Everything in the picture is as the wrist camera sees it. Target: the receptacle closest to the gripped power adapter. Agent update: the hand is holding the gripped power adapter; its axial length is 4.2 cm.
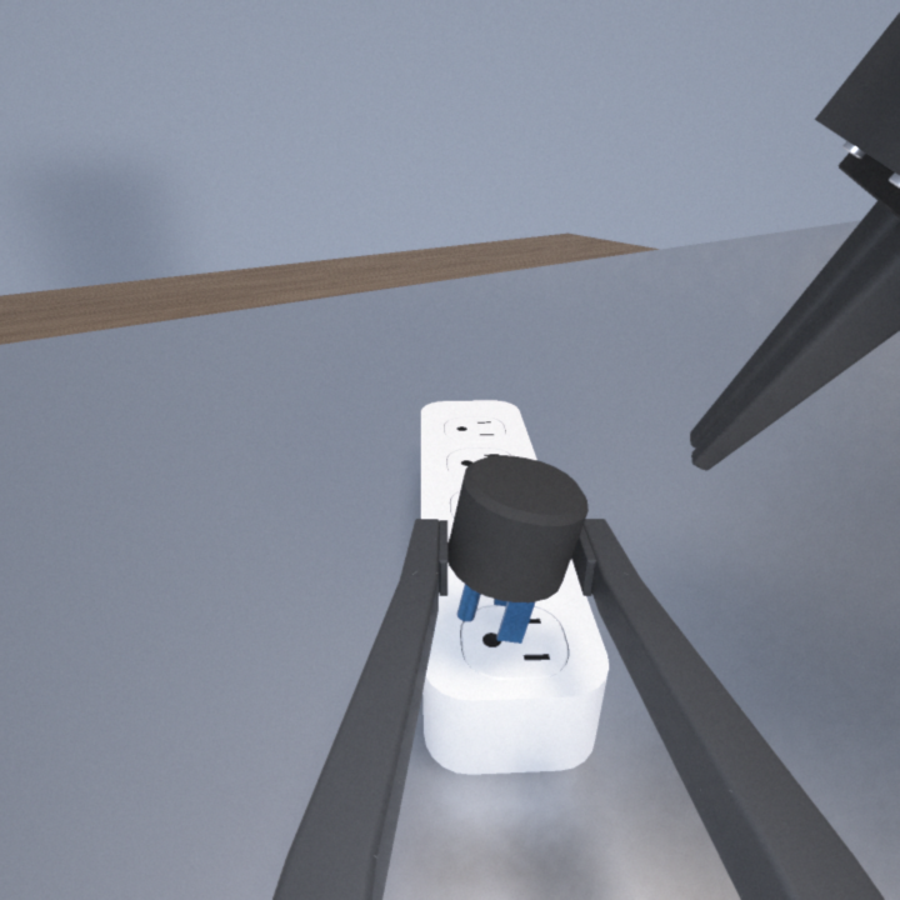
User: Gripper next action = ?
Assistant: Tilt the gripped power adapter's tail end 10° to the left and 2° nearer to the camera, pivoting on its tip. Roll it 3° anticlockwise, as seen from its tail end. Shift the gripped power adapter 7.2 mm to the right and 2.3 mm further from the camera. Then slide it straight in.
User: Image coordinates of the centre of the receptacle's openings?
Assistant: (513, 639)
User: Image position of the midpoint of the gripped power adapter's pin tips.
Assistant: (487, 619)
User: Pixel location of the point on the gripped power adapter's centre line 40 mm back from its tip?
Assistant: (525, 490)
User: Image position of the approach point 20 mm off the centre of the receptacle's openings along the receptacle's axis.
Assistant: (518, 582)
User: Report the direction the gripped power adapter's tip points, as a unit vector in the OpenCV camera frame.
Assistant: [-0.19, 0.87, 0.45]
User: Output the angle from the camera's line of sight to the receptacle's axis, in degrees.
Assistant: 44°
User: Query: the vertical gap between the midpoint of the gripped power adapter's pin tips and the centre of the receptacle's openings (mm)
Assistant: 8.5 mm
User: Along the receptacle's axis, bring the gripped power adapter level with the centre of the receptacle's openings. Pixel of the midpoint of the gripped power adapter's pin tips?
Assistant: (486, 643)
